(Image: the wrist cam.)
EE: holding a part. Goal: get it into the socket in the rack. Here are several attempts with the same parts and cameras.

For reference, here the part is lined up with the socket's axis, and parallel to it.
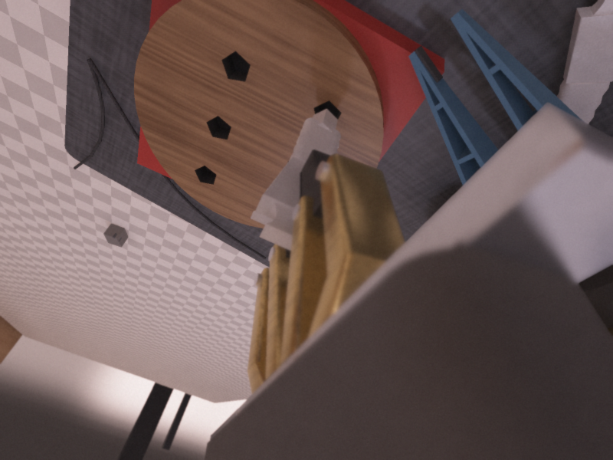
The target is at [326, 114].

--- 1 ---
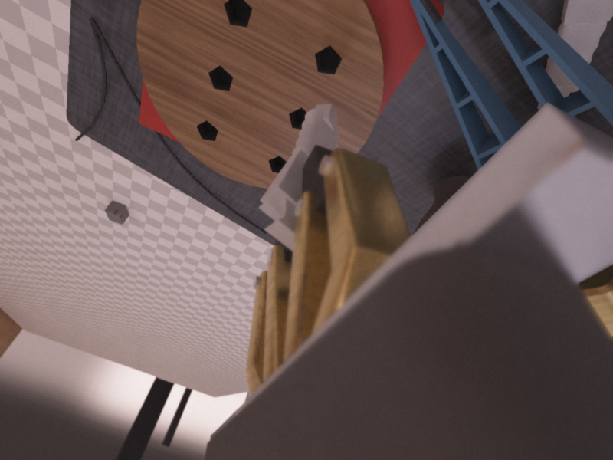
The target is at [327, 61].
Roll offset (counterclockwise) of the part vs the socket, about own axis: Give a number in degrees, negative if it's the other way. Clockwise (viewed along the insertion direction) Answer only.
-21
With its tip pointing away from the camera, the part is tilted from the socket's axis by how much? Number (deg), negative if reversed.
-2
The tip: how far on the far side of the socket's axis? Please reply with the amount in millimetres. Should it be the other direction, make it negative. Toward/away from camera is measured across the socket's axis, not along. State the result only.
12.8
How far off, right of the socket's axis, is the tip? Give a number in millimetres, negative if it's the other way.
6.6

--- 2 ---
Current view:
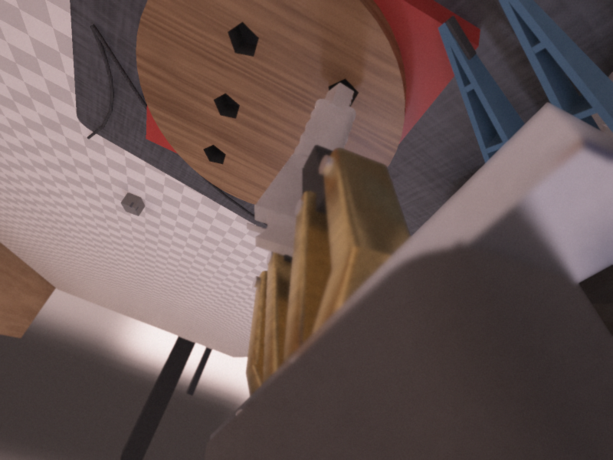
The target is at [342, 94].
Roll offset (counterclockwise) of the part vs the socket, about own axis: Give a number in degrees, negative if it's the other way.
14
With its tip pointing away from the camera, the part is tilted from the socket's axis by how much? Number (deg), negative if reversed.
-7
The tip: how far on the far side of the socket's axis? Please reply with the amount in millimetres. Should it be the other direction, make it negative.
0.0
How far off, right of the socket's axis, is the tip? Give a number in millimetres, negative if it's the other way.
-0.4

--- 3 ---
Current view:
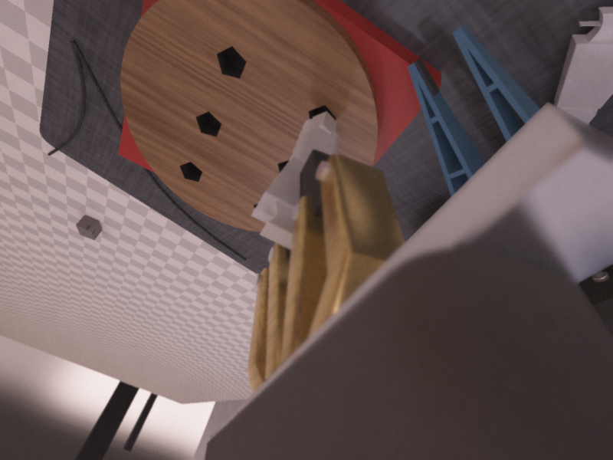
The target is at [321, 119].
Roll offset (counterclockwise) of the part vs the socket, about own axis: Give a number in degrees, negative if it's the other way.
2
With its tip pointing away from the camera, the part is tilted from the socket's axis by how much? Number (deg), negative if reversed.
0
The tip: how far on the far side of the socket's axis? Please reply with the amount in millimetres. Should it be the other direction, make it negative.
0.6
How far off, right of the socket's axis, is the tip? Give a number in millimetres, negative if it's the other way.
1.7

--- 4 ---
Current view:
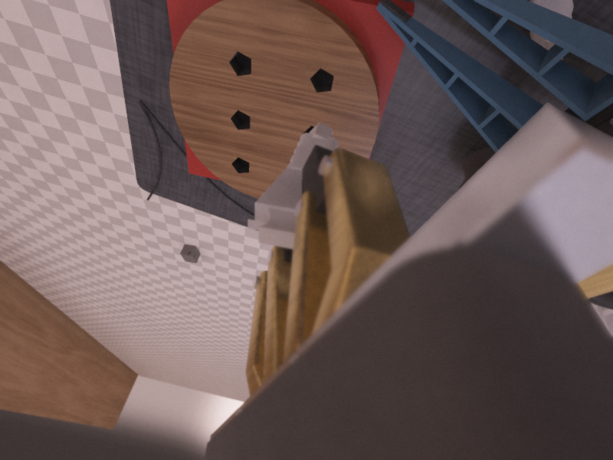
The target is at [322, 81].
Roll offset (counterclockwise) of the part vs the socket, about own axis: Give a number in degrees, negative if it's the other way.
3
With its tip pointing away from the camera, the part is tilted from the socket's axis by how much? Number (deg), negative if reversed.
5
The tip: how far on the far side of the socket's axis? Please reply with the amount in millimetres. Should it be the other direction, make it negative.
6.2
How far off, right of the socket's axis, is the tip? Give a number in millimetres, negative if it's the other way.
8.0

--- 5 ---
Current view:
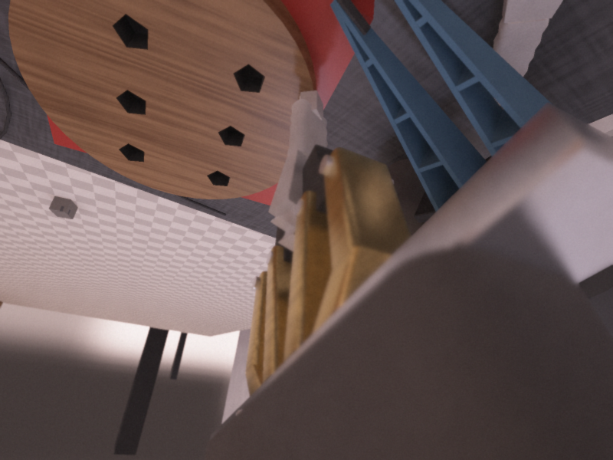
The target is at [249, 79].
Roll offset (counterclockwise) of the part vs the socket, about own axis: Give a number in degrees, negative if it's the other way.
-24
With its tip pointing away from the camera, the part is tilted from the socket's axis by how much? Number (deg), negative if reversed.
3
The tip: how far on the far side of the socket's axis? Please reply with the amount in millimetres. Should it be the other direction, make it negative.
3.9
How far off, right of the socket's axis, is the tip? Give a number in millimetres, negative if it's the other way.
26.0

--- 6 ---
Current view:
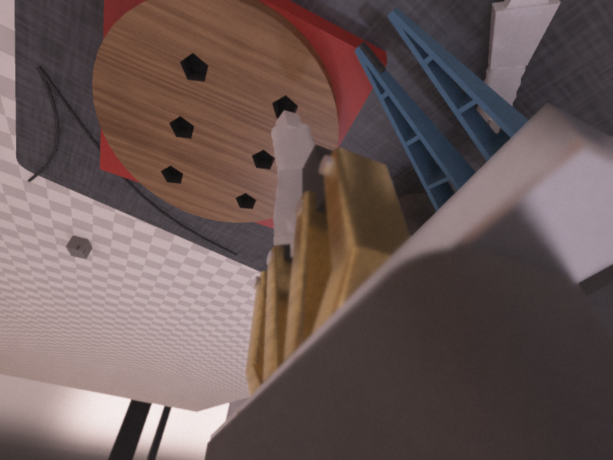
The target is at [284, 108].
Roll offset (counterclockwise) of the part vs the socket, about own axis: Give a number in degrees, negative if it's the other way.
23
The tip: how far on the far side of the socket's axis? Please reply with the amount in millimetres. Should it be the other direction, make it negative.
-3.3
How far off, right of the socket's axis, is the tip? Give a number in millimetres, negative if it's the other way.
2.6
